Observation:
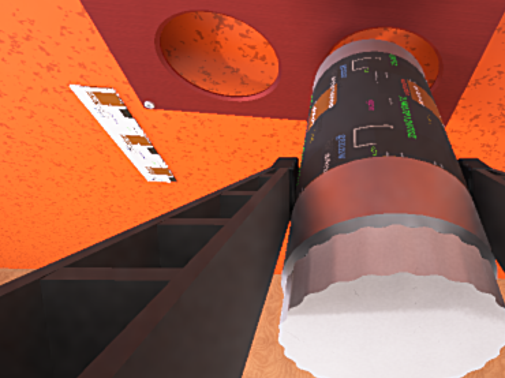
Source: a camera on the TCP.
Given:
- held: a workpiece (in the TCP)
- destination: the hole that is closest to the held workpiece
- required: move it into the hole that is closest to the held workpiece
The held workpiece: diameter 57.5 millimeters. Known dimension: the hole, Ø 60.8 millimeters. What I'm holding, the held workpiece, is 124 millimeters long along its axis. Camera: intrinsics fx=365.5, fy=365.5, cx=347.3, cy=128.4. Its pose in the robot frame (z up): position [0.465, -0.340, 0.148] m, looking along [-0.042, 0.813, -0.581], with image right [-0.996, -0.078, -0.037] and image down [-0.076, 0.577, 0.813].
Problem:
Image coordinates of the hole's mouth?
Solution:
(381, 75)

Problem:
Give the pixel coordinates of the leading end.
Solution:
(369, 91)

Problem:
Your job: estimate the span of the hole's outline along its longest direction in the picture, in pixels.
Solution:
114 px

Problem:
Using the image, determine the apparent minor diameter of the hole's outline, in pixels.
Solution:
80 px

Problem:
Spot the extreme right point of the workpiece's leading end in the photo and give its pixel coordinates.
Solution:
(421, 88)

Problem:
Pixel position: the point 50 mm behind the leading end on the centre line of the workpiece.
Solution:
(375, 150)

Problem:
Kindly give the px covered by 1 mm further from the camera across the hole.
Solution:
1.3

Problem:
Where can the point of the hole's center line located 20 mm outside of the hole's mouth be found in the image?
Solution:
(382, 104)

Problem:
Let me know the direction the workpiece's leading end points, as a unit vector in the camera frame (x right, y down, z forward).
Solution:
[0.00, -0.57, 0.82]

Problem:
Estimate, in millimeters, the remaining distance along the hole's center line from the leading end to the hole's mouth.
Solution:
12 mm

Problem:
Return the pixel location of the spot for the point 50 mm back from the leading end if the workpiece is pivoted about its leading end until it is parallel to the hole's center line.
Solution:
(369, 177)

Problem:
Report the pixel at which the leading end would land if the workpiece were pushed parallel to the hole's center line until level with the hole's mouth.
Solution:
(369, 74)

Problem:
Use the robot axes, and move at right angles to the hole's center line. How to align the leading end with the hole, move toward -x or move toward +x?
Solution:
-x

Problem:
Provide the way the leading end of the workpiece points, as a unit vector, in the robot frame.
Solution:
[0.01, 0.34, -0.94]

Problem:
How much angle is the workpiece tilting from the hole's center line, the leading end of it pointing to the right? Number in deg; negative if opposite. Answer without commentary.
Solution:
-3

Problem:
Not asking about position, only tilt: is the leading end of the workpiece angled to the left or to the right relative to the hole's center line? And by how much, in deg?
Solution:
left, 3°

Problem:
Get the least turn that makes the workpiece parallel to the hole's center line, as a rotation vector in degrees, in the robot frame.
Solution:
[-20, 0, 0]

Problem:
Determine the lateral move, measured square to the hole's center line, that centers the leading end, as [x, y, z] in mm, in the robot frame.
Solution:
[-6.5, -0.2, 0.0]

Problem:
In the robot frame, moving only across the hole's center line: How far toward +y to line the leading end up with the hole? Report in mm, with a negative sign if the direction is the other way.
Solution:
0

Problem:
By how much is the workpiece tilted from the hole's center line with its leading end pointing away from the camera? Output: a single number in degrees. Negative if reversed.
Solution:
20
